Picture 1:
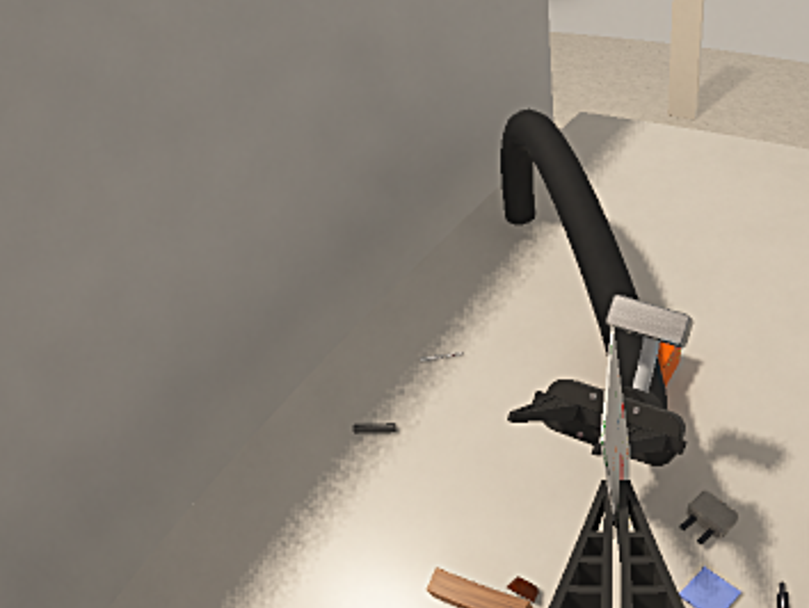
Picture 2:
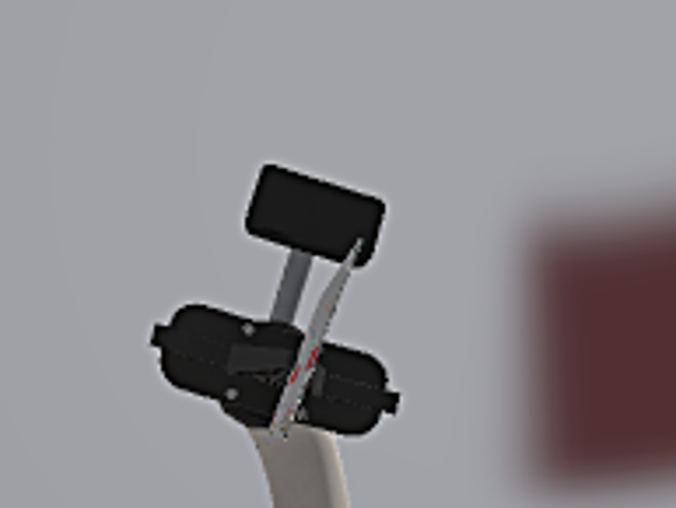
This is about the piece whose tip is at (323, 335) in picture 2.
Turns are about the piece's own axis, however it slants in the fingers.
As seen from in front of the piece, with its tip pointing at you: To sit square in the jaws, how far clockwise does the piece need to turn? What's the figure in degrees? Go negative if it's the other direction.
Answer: -7
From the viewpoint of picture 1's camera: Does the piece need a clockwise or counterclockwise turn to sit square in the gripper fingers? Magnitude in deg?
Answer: Clockwise, 7°
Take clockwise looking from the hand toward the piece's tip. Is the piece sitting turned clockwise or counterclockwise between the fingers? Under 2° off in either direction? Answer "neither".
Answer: Counterclockwise
